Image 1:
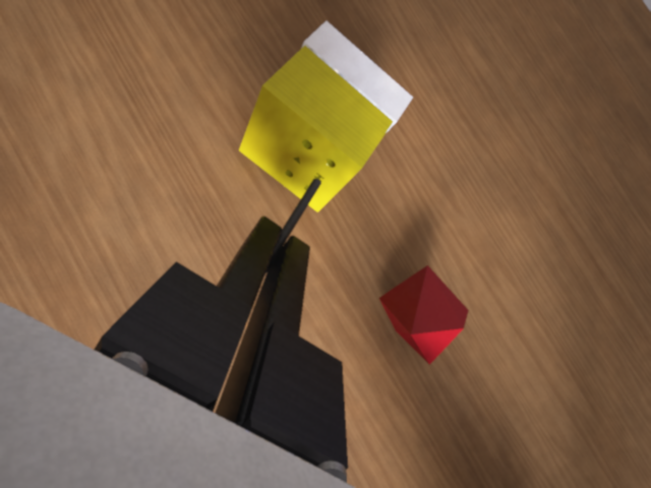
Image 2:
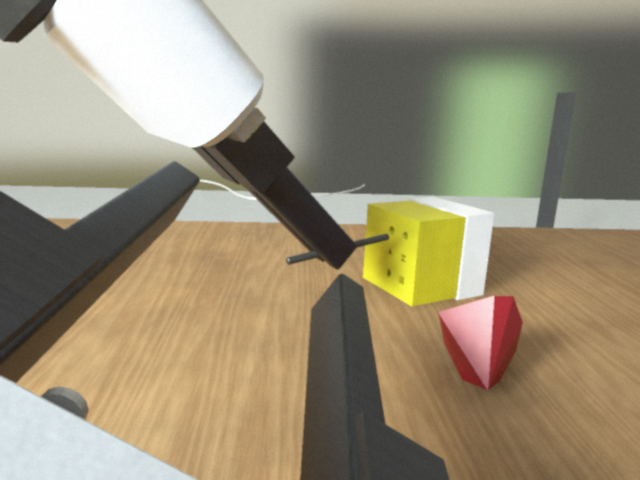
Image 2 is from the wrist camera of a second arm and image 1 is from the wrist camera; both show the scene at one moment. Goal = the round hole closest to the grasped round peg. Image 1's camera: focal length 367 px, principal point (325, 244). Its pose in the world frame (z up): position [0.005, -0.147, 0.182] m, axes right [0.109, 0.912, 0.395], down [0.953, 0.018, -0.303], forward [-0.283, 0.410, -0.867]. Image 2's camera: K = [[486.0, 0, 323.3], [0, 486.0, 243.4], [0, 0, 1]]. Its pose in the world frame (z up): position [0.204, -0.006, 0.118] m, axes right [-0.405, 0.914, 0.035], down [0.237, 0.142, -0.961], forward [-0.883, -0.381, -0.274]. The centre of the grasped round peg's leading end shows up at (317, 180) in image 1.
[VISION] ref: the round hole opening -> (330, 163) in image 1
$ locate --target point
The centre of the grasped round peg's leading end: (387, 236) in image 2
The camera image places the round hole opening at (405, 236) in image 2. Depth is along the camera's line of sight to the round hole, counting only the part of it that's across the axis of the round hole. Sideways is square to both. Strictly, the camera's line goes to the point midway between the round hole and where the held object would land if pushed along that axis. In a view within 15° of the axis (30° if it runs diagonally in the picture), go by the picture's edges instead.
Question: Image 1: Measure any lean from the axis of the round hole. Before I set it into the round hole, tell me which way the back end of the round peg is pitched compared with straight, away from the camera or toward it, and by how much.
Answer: Away from the camera by 5°
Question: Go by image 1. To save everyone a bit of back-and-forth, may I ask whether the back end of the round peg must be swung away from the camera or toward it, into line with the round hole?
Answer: Toward
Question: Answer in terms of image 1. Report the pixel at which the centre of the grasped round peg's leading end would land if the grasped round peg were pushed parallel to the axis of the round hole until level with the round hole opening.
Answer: (331, 162)
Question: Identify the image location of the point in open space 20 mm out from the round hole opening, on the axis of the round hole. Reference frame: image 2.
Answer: (378, 239)
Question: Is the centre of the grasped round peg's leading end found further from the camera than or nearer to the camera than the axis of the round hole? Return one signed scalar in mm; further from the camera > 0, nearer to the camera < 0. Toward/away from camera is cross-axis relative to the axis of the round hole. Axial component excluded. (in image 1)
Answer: -0.9
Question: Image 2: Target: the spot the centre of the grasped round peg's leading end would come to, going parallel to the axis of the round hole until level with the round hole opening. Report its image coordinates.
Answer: (405, 234)
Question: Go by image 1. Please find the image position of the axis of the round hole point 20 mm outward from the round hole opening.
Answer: (309, 191)
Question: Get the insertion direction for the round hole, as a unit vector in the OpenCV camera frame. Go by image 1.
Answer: [0.48, -0.74, 0.48]
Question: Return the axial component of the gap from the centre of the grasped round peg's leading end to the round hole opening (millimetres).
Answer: 13.2 mm
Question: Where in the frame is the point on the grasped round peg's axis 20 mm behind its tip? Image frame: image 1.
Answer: (296, 214)
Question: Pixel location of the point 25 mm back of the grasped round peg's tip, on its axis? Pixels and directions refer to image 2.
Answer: (353, 244)
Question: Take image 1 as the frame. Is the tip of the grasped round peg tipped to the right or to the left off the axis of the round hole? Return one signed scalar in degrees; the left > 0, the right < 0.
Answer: 4
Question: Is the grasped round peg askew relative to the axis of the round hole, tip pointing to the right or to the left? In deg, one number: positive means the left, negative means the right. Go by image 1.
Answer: 4
